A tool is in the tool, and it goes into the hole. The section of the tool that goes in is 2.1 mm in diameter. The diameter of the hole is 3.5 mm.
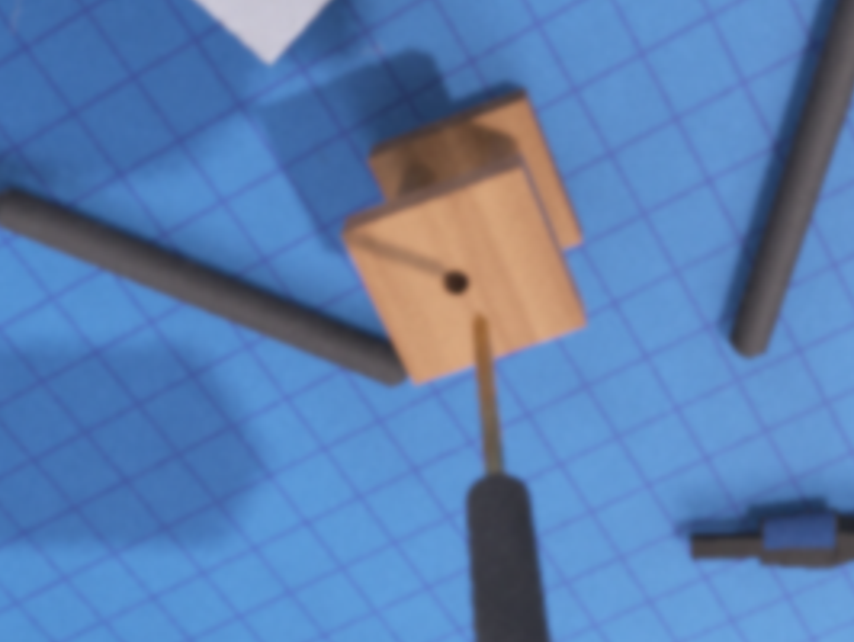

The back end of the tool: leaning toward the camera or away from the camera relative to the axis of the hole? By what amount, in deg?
Toward, 1°
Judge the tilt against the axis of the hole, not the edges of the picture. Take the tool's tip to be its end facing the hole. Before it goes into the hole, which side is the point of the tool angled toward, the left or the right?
It's angled toward the left.
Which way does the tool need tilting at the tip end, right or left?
Right
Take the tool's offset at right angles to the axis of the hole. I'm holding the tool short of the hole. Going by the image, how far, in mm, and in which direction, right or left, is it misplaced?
3.3 mm, right
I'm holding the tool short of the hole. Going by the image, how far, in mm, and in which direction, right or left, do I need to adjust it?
3.3 mm, left
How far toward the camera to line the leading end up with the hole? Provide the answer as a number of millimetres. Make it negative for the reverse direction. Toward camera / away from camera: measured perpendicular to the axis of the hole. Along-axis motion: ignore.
-0.5
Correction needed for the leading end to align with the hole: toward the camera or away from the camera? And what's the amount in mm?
Away, 0.5 mm
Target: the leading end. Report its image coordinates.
x=479, y=313
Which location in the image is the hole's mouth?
x=455, y=282
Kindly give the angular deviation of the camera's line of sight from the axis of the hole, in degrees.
24°
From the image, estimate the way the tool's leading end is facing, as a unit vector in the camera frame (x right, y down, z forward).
[-0.09, -0.48, 0.87]
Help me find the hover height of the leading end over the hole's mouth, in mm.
8.9 mm
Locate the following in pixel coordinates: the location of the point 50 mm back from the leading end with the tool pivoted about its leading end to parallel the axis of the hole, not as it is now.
x=452, y=562
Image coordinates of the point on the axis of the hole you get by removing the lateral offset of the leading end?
x=451, y=313
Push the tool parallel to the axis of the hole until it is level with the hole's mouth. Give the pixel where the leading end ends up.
x=482, y=282
